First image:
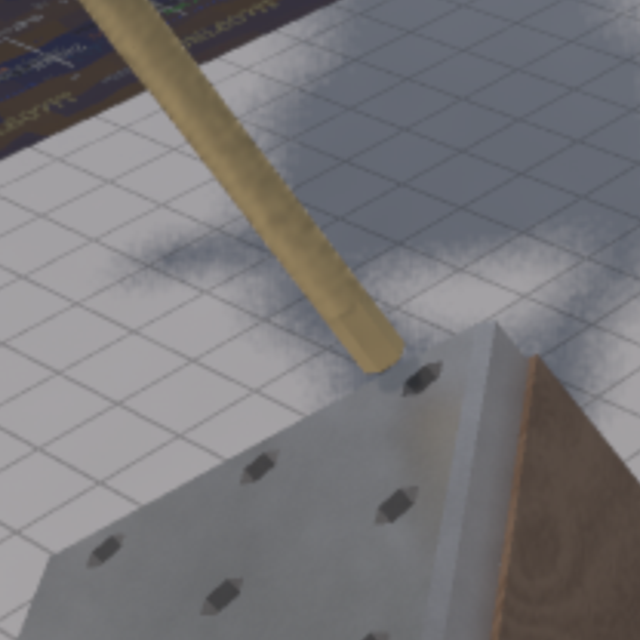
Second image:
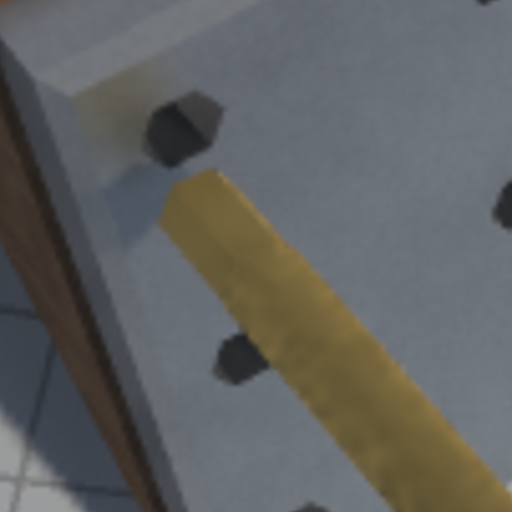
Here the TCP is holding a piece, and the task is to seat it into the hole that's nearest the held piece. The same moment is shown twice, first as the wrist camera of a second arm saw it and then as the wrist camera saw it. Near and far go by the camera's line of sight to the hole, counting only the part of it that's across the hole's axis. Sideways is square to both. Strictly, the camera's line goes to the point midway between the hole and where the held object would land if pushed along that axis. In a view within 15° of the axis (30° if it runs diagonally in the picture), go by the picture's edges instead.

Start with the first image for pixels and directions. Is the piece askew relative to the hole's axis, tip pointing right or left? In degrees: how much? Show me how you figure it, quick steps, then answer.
Tip at x=386, y=360
50 mm back along its center line: x=147, y=44
If it were straight, that would be at x=129, y=54
The difference has a component of 20.8 px right
At about 8.51 px/mm, that's 20.8 / 8.51 = 2.4 mm
Its rear end leans asin(2.4 / 50) = 3° that way, so its tip points left
Answer: 3° left

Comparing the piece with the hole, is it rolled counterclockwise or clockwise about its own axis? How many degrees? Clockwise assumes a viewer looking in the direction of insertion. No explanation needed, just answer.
5° clockwise

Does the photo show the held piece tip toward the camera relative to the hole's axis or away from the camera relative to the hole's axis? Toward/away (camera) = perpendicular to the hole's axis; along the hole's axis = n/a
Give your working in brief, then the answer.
The first image: tip at x=386, y=360, hole at x=422, y=379
The second image: tip at x=195, y=202, hole at x=182, y=129
Let g be the gap along the axis, d the offset away from the first image's camera, and s the offset to the right in the first image
s ≈ -2.0 mm
In the first image it looks 4.7 mm out along the axis: 0.92 g + 0.39 d = 4.7
In the second image it looks -2.7 mm across the axis (right is positive): -0.99 d - 0.17 s = -2.7
Solving: g = 3.8 mm, d = 3.1 mm
Answer: Away
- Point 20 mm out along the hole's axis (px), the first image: x=326, y=264
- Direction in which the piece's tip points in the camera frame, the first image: [0.47, 0.69, 0.55]
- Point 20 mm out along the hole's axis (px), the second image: x=327, y=301
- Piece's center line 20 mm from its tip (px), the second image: x=337, y=368
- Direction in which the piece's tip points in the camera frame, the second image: [-0.59, -0.61, 0.53]
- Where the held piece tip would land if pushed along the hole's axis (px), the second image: x=169, y=170
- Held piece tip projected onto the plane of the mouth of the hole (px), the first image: x=404, y=381
